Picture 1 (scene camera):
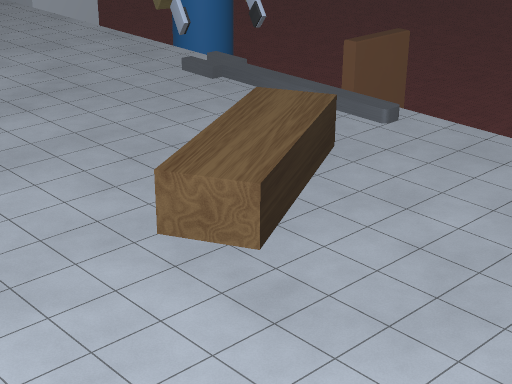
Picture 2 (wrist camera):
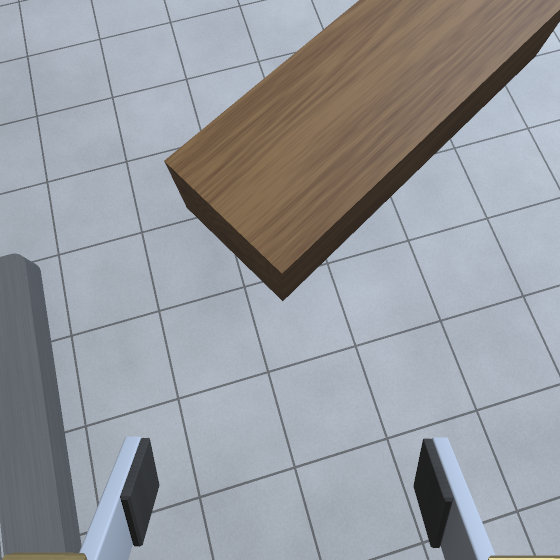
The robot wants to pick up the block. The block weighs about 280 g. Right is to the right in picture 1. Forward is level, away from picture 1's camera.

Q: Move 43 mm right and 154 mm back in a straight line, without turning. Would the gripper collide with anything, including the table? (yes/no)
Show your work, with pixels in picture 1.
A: Path of the gripper's tip: (223, 25) to (282, 74)
Height above the table: 78 mm to 78 mm
Nothing is in the way.
Answer: no
